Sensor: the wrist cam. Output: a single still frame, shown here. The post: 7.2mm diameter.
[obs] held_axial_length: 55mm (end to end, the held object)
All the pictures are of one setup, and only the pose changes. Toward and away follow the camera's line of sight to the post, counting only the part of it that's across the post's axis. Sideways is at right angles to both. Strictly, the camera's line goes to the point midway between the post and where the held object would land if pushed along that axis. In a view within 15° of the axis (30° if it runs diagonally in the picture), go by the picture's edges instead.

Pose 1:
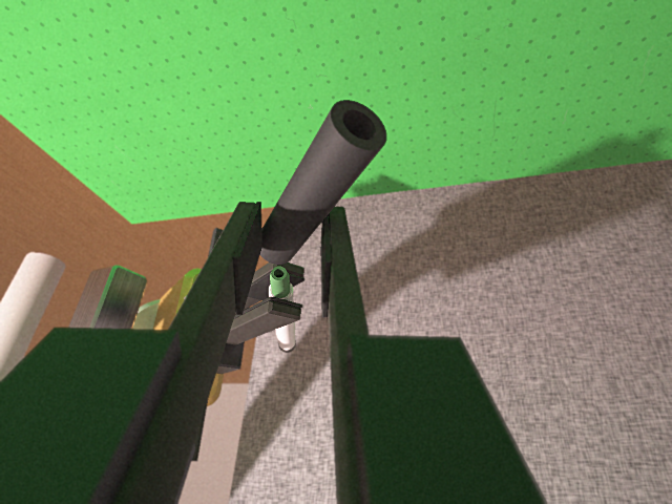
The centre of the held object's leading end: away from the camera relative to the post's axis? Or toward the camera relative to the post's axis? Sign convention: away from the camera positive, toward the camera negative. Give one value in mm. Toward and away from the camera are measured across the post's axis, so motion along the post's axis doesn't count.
0

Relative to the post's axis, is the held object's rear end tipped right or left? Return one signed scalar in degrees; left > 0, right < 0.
-20.6

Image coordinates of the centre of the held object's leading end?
[275, 246]

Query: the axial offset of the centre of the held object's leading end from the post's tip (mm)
20

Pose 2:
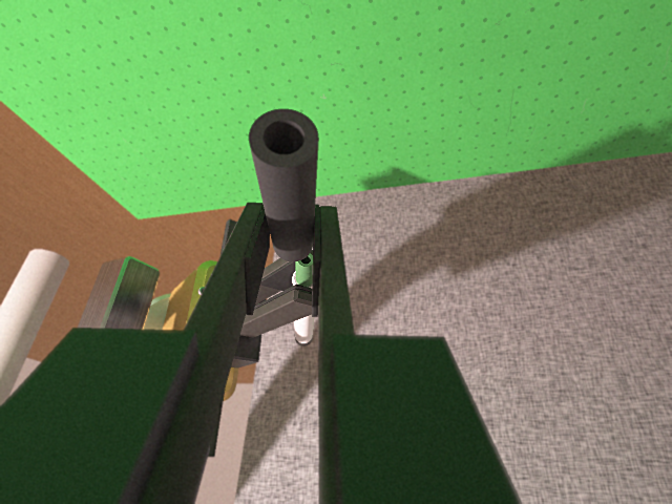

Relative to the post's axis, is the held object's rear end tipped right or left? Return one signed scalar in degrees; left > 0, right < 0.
0.7

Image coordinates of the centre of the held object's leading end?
[293, 243]

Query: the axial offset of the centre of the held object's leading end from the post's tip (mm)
11

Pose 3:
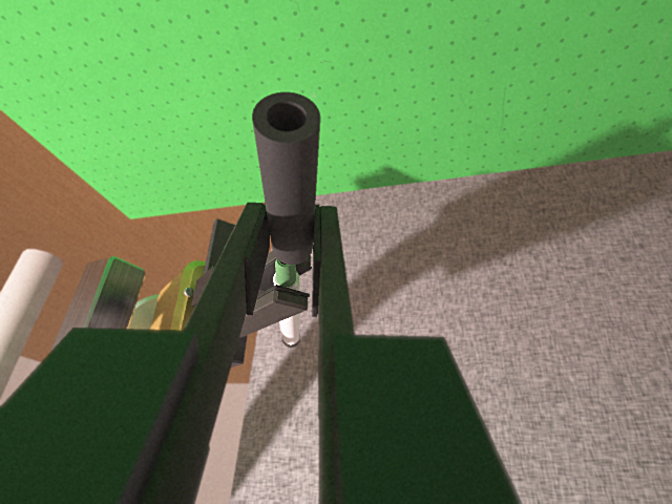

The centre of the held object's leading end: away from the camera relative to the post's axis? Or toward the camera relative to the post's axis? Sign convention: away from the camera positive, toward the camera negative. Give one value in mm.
0

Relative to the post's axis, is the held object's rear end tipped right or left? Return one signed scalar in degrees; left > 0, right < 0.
0.2

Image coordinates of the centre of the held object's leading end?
[292, 246]

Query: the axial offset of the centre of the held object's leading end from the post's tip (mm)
9

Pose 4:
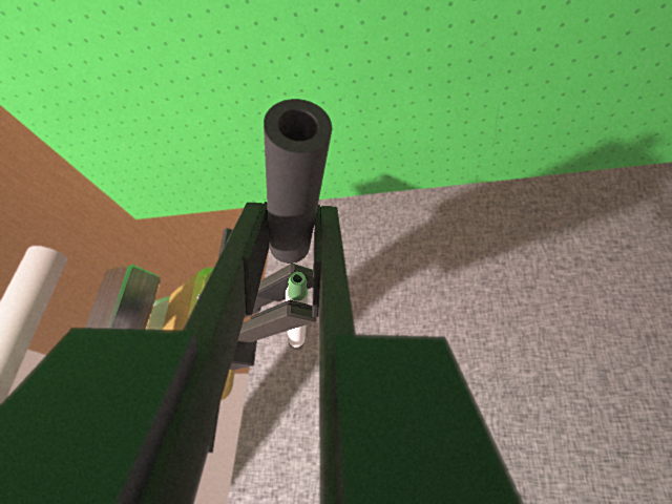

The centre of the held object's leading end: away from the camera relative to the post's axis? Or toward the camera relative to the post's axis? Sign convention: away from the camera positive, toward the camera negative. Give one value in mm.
0

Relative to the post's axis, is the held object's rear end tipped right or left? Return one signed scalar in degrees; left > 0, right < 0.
-2.3

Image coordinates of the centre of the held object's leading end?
[289, 245]

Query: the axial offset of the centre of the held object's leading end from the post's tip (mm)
27

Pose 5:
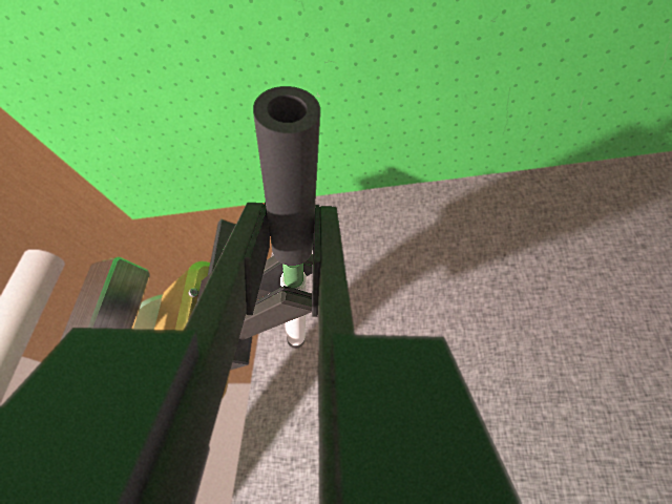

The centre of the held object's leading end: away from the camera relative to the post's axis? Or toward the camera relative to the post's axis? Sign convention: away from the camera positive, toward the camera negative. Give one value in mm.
0

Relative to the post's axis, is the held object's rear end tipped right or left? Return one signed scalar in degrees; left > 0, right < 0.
0.0

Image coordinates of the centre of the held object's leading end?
[292, 248]

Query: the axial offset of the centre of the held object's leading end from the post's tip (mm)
9

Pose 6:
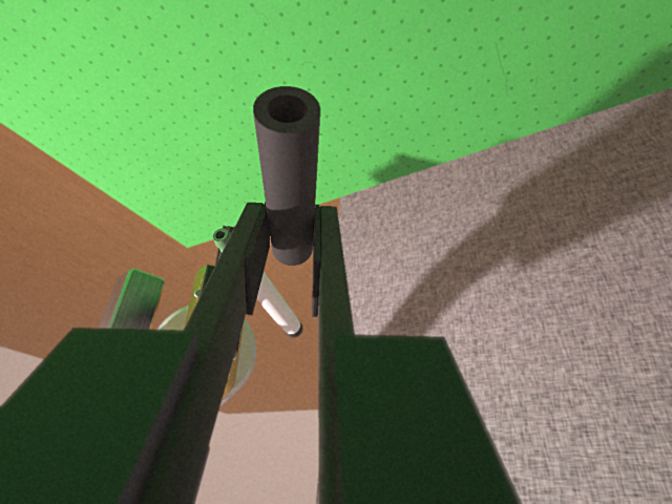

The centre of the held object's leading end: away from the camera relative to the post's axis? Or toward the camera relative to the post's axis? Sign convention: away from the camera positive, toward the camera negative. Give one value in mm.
-26

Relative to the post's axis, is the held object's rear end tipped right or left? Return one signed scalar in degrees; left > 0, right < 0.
-10.8

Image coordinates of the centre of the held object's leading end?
[292, 248]

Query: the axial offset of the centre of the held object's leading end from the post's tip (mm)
5

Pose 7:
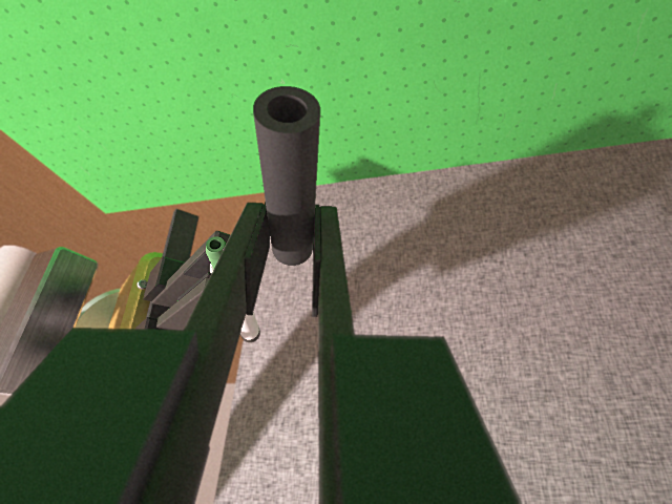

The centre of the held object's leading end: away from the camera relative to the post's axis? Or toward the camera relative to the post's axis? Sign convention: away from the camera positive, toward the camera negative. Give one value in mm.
-7

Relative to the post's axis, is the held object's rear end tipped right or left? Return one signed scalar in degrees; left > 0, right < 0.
0.0

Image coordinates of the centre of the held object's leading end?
[292, 248]

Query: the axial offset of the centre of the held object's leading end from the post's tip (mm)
0
